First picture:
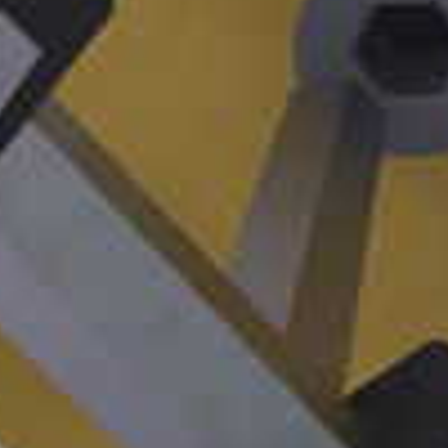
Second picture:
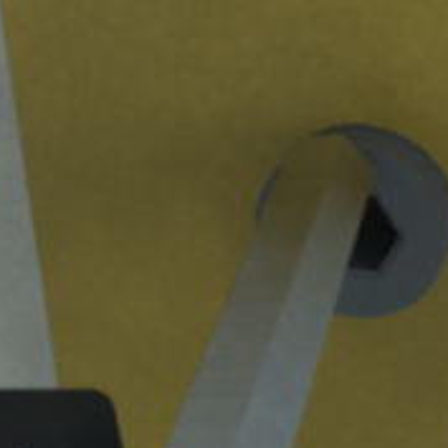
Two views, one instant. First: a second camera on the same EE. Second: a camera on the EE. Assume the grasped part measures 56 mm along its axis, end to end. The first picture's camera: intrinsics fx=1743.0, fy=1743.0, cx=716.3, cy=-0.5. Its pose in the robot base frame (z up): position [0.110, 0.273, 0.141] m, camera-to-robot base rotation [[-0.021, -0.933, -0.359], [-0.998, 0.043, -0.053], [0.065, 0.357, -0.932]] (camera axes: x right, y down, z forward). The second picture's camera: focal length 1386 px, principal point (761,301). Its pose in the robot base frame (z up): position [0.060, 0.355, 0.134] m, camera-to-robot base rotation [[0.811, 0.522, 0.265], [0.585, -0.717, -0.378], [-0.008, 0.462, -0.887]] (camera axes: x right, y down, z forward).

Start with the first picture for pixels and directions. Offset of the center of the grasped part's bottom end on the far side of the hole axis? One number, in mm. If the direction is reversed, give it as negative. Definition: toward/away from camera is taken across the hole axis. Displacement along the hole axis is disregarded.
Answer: 6.4

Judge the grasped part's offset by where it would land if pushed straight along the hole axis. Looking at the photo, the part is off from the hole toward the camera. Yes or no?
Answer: No

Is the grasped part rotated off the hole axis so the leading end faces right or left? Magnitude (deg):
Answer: 1° left

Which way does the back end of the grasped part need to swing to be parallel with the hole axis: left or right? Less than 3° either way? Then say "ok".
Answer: ok

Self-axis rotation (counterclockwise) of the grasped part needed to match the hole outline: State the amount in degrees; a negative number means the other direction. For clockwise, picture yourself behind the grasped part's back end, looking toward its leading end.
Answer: -6

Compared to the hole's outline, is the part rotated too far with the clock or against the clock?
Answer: against

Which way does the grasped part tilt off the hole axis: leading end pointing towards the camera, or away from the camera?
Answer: away

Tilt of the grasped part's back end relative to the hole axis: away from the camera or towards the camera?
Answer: towards
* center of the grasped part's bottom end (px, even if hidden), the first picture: (331,127)
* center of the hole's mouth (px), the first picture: (409,53)
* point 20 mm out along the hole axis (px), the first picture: (378,172)
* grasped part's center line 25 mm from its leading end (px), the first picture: (300,241)
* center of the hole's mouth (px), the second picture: (350,235)
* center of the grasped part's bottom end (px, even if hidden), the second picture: (327,168)
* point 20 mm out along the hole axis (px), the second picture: (282,341)
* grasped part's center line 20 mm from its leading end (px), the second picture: (279,303)
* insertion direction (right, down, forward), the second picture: [0.01, -0.46, 0.89]
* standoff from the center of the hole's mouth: 2.5 mm
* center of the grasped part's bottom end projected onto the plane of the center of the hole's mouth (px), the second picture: (335,158)
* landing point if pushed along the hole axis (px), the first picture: (336,113)

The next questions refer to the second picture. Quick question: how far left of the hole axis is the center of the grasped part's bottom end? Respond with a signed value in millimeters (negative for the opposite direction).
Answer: 0.3
